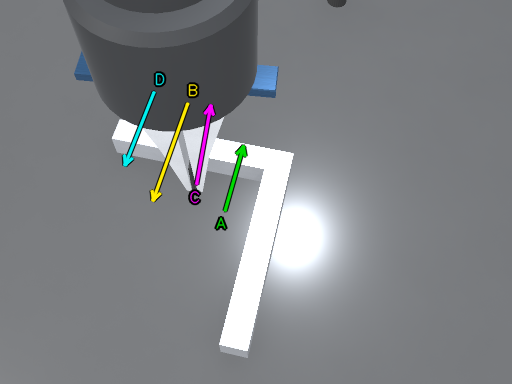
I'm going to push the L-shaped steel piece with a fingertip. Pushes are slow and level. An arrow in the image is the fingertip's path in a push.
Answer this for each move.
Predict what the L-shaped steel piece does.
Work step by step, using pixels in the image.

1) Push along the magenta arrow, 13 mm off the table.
Center of mass: (227, 201)
Path: (196, 183) to (210, 105)
Looking along the push, its line passes 23 mm left of the center of mass.
Pushing on the left turns it clockwise.
Answer: It slides, and turns clockwise by about 10° (seen from above).
